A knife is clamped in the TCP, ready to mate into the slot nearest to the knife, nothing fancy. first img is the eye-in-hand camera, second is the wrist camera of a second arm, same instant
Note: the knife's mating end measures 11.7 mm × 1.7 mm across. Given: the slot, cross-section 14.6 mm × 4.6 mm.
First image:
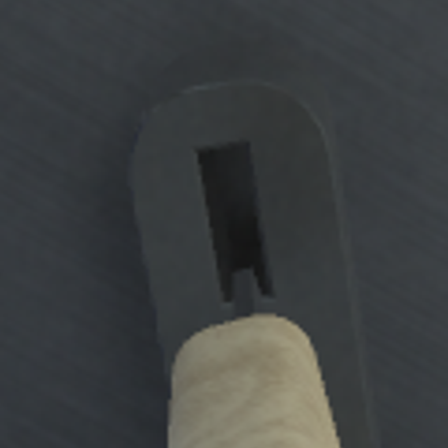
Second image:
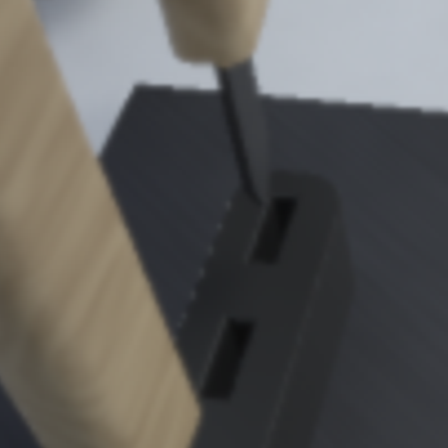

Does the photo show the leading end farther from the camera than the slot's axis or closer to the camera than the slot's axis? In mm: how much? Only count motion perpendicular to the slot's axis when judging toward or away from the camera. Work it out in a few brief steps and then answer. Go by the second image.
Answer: The second image: leading end at (263, 195), slot at (273, 227)
The first image: leading end at (259, 307), slot at (233, 226)
Let g be the gap along the axis, d the offset away from the second image's camera, and s the offset to the right in the second image
s ≈ -0.2 mm
In the second image it looks 5.2 mm out along the axis: 0.67 g + 0.74 d = 5.2
In the first image it looks 6.8 mm out along the axis: 0.23 g - 0.69 d - 0.69 s = 6.8
Solving: g = 13.5 mm, d = -5.2 mm
So: Closer, 5.2 mm
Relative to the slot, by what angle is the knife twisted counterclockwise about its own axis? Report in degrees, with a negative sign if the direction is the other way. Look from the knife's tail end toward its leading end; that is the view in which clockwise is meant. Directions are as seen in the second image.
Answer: +6
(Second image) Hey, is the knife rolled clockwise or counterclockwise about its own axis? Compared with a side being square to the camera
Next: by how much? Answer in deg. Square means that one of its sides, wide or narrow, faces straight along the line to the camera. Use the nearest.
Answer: Clockwise, 19°
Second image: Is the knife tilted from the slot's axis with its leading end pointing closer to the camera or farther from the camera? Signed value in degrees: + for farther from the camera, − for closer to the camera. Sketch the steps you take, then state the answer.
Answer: If it were straight, the knife would be seen about 44° from end-on
It's seen about 42° from end-on
Its tail end leans 44 - 42 = 2° closer to the camera, so its leading end points farther from the camera
So: +2
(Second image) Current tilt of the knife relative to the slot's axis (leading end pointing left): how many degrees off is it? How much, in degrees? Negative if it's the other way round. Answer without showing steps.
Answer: +1
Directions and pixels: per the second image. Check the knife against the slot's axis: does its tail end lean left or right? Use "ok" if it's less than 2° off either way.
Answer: ok
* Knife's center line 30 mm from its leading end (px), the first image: (263, 411)
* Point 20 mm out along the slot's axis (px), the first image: (225, 280)
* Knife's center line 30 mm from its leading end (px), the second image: (231, 52)
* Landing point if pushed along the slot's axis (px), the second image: (277, 249)
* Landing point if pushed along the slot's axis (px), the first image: (263, 270)
